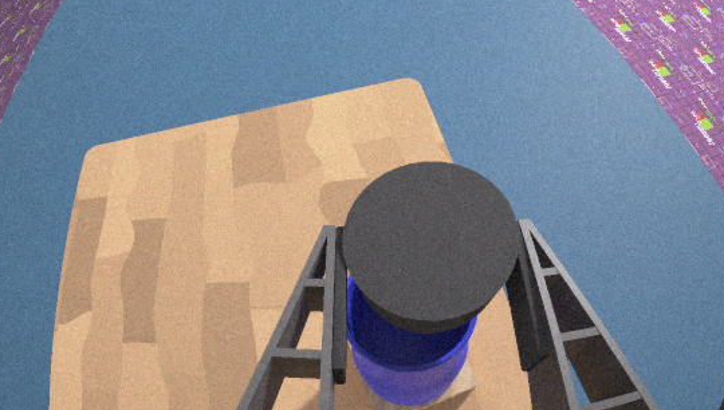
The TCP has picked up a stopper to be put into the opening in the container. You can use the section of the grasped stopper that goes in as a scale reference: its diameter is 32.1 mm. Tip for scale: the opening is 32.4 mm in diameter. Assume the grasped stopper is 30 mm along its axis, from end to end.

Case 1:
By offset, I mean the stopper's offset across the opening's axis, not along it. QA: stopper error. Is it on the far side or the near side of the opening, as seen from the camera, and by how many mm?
Far side, 4.7 mm
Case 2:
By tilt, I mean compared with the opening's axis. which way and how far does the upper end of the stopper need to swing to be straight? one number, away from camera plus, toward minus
+2°
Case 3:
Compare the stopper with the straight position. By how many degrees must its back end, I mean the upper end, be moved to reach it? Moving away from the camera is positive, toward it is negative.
+2°
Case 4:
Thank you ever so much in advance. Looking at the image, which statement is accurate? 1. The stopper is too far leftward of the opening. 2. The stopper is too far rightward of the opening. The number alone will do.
2
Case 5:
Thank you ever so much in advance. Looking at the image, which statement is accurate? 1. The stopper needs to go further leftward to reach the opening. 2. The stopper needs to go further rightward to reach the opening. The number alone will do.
1
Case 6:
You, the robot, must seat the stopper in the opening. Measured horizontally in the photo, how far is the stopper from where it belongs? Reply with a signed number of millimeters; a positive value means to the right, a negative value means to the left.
+4.6 mm
